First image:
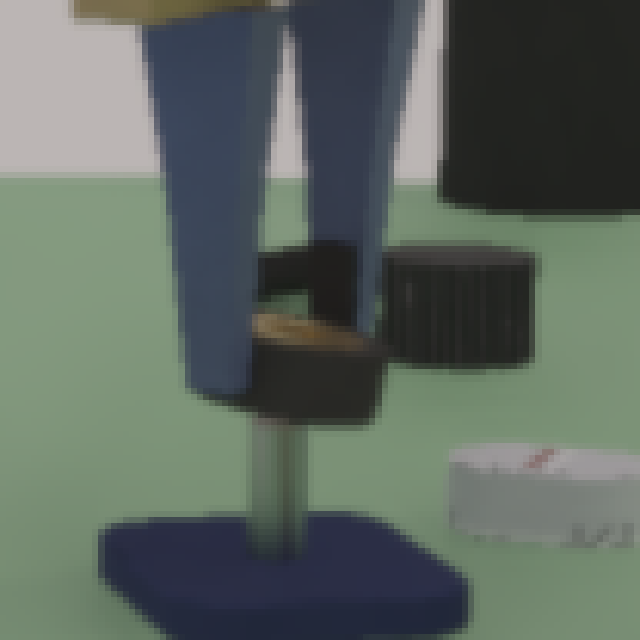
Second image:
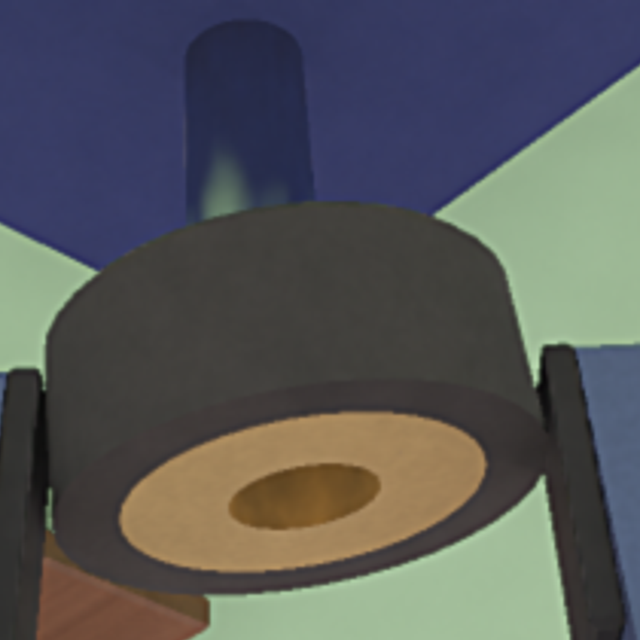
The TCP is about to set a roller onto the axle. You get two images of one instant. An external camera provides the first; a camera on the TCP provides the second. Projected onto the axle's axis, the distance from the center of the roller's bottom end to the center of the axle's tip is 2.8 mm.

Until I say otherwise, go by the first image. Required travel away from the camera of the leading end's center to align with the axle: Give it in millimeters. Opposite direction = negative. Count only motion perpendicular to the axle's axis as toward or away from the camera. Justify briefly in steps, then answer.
The first image: leading end at (280, 403), axle at (279, 422)
The second image: leading end at (278, 321), axle at (255, 292)
Let g be the gap along the axis, d the offset away from the first image's camera, and s the offset to the right in the first image
s ≈ 0.2 mm
In the first image it looks 3.1 mm out along the axis: 0.98 g + 0.2 d = 3.1
In the second image it looks 1.5 mm across the axis (right is positive): 0.88 d + 0.48 s = 1.5
Solving: g = 2.8 mm, d = 1.6 mm
Answer: -1.6
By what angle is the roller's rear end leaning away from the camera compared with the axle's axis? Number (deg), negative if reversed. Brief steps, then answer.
If it were straight, the roller would be seen about 79° from end-on
It's seen about 79° from end-on
Its rear end leans 79 - 79 = 0°
Answer: 0
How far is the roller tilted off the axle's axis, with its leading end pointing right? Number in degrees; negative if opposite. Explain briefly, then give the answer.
Leading end at (280, 403)
10 mm back along its center line: (292, 343)
If it were straight, that would be at (282, 342)
The difference has a component of 10.3 px right
At about 6.15 px/mm, that's 10.3 / 6.15 = 1.7 mm
Its rear end leans asin(1.7 / 10) = 10° that way, so its leading end points left
Answer: -10
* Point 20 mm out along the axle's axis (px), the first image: (281, 300)
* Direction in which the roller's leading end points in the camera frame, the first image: [-0.19, 0.96, 0.18]
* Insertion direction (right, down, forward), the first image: [-0.03, 0.98, 0.19]
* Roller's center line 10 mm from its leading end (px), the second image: (299, 463)
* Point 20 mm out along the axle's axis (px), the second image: (269, 567)
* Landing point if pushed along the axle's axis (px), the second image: (276, 286)
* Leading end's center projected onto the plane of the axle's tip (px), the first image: (280, 420)
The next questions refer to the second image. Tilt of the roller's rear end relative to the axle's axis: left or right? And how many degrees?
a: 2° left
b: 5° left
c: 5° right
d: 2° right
c
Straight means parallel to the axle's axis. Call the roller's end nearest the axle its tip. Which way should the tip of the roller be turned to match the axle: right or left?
Right
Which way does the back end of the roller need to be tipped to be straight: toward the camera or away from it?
The back end needs to be tipped toward the camera.
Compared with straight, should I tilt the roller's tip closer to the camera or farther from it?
Farther from the camera.
